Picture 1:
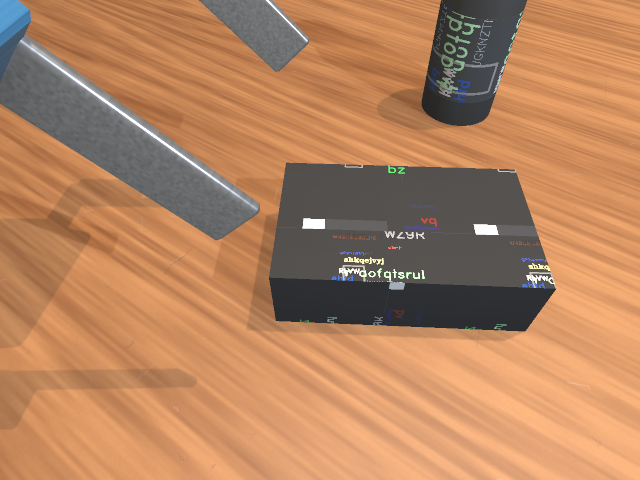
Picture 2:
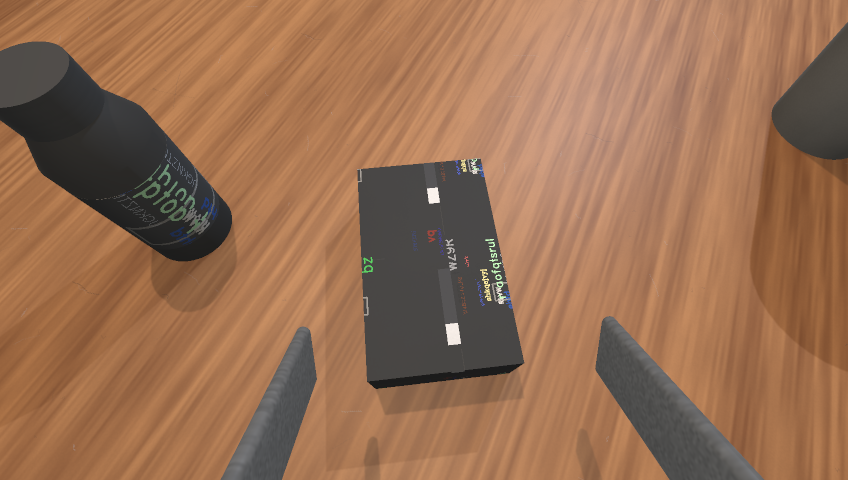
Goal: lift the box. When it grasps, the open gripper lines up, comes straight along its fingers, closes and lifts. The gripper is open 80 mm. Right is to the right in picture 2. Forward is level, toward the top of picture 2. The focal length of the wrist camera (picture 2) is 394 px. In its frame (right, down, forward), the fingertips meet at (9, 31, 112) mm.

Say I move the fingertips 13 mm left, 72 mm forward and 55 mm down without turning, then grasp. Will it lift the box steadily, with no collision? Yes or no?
Yes
